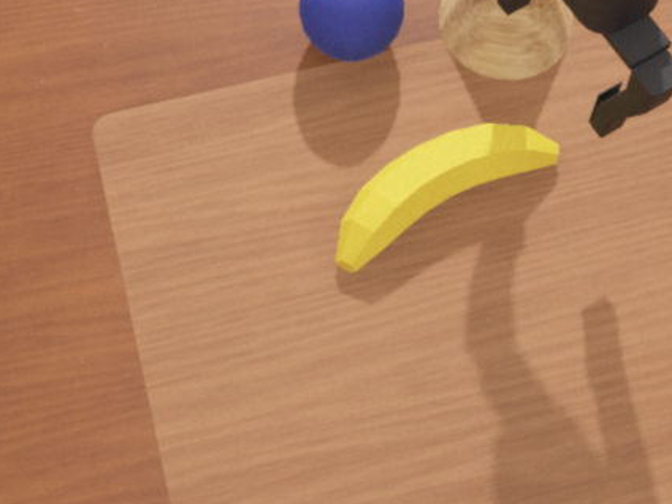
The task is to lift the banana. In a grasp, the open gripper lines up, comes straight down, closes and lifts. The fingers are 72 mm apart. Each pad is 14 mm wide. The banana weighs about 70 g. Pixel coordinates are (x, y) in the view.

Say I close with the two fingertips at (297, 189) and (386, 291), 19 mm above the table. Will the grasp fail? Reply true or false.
true
